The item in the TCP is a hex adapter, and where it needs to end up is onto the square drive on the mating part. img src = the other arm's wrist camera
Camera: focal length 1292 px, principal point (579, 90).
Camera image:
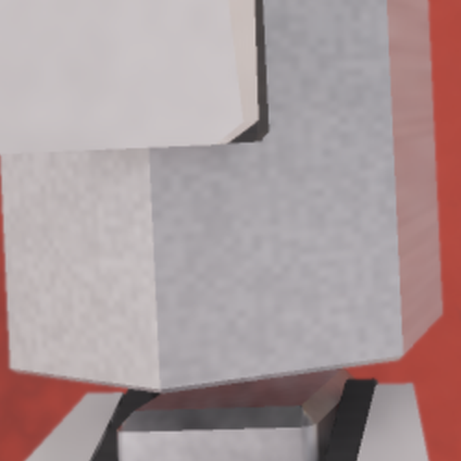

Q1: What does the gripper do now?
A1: It's lined up and straight, so push it straight on.
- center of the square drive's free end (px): (244, 388)
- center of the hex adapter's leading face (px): (242, 343)
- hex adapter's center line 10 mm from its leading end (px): (235, 192)
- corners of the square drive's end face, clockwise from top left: (132, 411), (194, 372), (344, 367), (301, 406)
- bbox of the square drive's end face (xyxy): [132, 367, 344, 411]
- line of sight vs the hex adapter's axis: 80°
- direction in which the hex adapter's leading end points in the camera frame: [0.05, 1.00, 0.00]
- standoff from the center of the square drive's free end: 3.0 mm
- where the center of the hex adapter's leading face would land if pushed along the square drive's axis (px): (244, 388)
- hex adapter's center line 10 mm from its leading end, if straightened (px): (235, 192)
